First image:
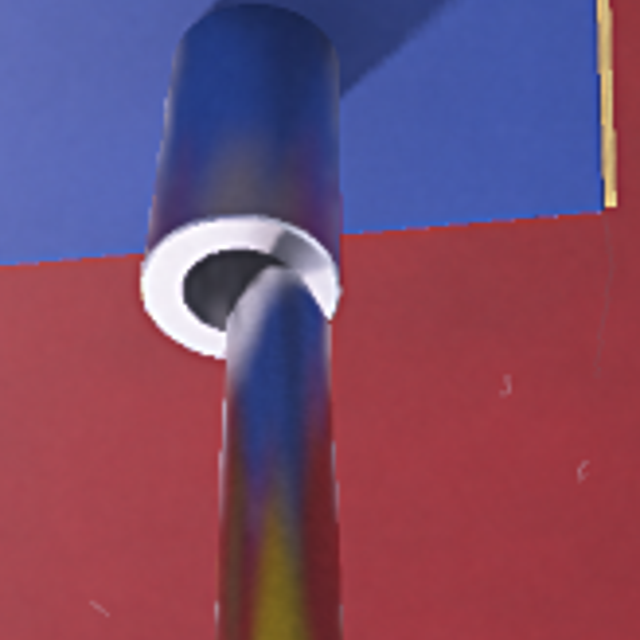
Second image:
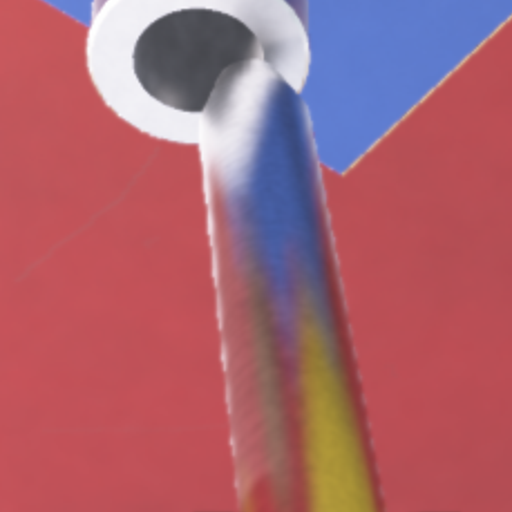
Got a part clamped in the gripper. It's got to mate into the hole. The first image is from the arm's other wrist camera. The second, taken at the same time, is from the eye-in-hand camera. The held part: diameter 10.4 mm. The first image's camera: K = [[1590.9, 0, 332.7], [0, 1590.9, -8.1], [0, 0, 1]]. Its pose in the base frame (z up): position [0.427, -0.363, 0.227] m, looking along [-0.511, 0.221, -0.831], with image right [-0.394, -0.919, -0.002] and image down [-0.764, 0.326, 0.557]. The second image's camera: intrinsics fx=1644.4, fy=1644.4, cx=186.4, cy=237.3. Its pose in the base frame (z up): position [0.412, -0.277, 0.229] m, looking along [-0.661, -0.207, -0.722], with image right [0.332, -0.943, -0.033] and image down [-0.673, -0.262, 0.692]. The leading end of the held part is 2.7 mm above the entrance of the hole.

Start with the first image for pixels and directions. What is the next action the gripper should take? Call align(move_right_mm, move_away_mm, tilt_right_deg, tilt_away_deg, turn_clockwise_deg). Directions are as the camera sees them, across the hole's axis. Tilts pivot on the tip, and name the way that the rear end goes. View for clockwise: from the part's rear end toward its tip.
align(-3.9, 3.0, -2, 6, 0)
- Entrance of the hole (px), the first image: (240, 291)
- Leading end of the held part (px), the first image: (277, 290)
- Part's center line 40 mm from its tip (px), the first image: (279, 601)
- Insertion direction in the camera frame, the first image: [0.00, -0.56, 0.83]
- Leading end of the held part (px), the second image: (248, 86)
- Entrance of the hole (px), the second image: (198, 61)
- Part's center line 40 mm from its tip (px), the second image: (294, 391)
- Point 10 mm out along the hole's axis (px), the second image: (195, 129)
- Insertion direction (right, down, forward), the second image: [0.03, -0.69, 0.72]
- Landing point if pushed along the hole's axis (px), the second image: (248, 68)
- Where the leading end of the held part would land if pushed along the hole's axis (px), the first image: (278, 272)

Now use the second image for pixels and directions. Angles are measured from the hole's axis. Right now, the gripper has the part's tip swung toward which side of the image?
Left

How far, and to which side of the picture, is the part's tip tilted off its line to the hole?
5° to the left
